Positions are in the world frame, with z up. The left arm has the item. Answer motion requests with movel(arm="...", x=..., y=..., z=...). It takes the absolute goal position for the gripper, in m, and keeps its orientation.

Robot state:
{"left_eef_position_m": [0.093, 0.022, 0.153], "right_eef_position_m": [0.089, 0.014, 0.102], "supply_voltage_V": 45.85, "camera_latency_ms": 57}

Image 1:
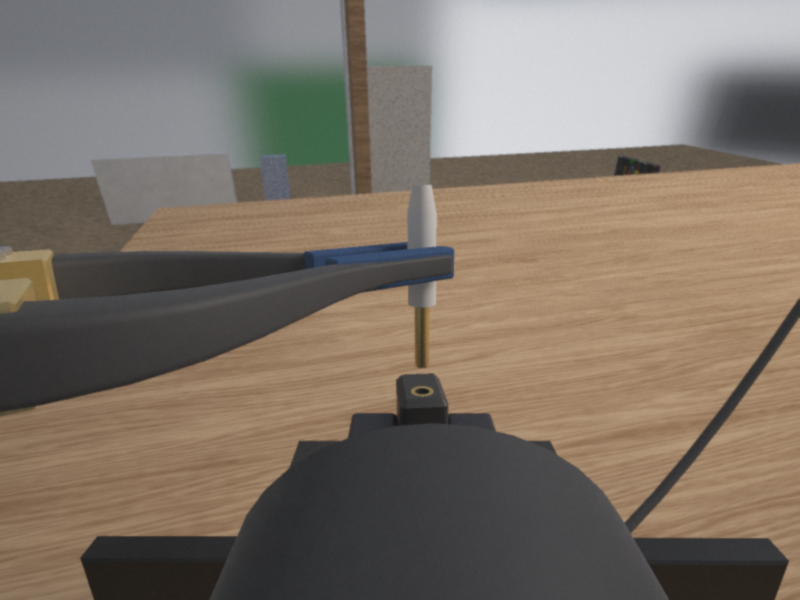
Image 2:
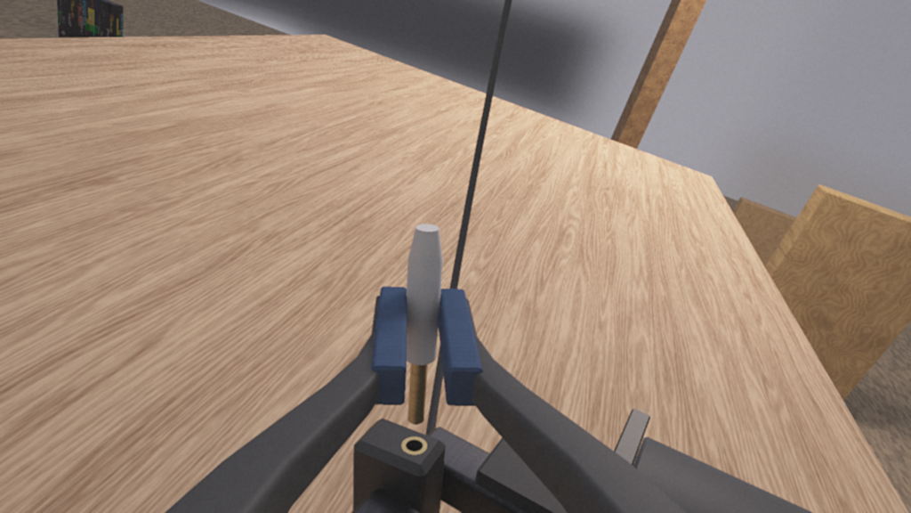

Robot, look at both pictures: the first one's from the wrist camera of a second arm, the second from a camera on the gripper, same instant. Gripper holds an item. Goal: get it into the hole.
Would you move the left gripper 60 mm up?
movel(arm="left", x=0.093, y=0.022, z=0.213)
